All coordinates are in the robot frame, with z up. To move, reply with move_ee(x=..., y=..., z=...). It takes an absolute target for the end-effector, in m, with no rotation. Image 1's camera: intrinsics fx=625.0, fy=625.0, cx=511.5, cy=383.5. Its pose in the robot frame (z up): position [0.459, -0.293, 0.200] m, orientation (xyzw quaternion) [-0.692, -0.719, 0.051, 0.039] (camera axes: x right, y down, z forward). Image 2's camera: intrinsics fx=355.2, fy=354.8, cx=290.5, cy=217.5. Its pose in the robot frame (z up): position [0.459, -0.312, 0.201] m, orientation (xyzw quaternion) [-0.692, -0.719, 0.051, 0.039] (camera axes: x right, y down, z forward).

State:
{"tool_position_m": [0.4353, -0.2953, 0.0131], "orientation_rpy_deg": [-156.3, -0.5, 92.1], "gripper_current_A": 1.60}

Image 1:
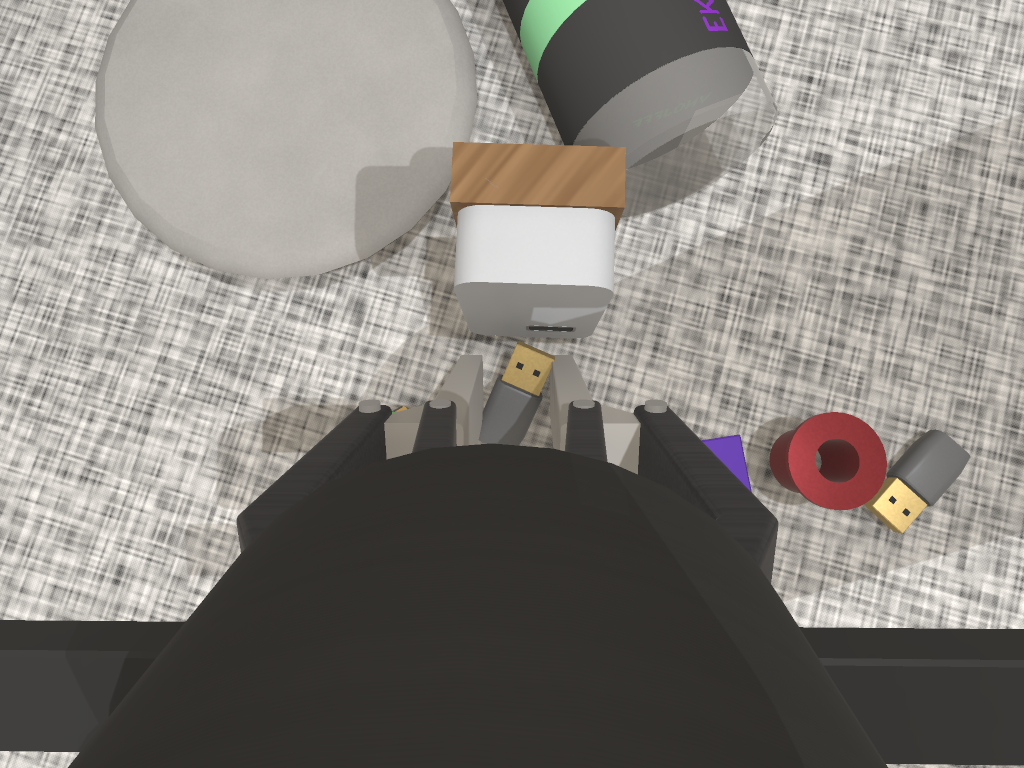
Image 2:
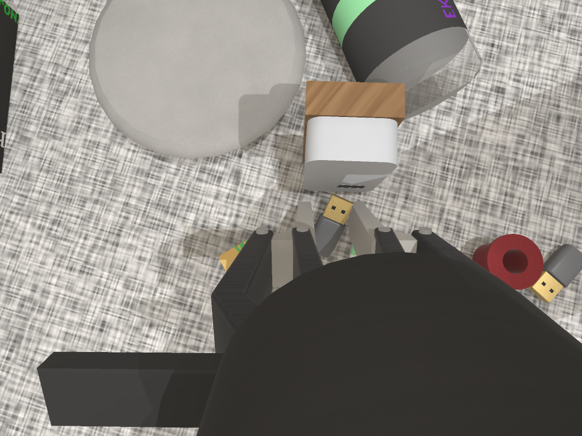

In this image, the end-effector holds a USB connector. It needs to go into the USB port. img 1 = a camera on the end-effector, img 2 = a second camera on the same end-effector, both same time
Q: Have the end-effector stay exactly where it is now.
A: move_ee(x=0.4353, y=-0.2953, z=0.0131)
